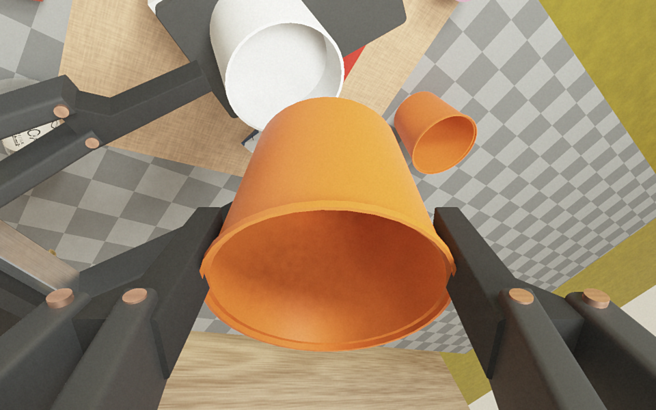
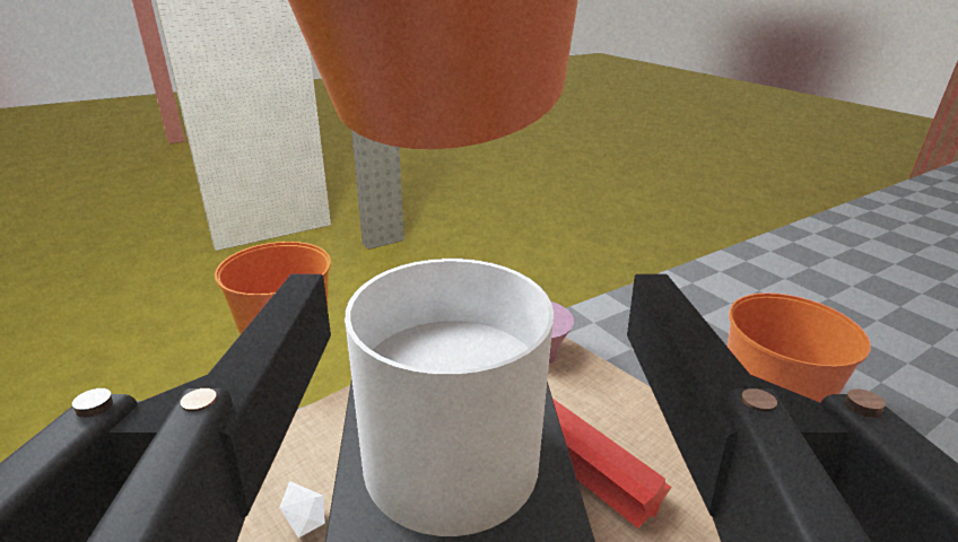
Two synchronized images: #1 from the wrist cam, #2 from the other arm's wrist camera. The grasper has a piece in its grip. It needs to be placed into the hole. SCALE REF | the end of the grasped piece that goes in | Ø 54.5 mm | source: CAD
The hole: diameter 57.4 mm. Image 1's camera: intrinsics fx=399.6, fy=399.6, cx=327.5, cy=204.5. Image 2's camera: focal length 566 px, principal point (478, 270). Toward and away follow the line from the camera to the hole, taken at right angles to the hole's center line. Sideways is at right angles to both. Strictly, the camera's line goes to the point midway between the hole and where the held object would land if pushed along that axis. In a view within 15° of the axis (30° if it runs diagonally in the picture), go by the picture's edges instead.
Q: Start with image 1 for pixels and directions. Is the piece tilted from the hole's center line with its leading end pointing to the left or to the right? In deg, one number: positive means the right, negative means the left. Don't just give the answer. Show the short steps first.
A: Leading end at (327, 159)
50 mm back along its center line: (327, 263)
If it were straight, that would be at (378, 257)
The difference has a component of 47.4 px to the left
At about 3.29 px/mm, that's 47.4 / 3.29 = 14.4 mm
Its rear end leans asin(14.4 / 50) = 17° that way, so its leading end points to the right
=> 17
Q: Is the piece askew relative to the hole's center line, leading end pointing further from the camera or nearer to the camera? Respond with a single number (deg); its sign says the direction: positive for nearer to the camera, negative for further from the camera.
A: -7
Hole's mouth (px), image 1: (287, 82)
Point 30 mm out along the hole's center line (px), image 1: (303, 114)
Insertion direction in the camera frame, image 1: [-0.31, -0.68, 0.67]
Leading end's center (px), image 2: (448, 82)
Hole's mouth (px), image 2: (450, 307)
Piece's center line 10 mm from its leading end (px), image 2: (443, 41)
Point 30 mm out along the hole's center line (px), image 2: (449, 212)
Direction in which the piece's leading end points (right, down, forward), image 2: [0.08, 0.69, 0.72]
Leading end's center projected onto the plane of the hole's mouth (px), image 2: (450, 307)
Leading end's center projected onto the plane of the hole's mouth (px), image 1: (287, 82)
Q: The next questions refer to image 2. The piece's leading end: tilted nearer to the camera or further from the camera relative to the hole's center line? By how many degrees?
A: 17° further
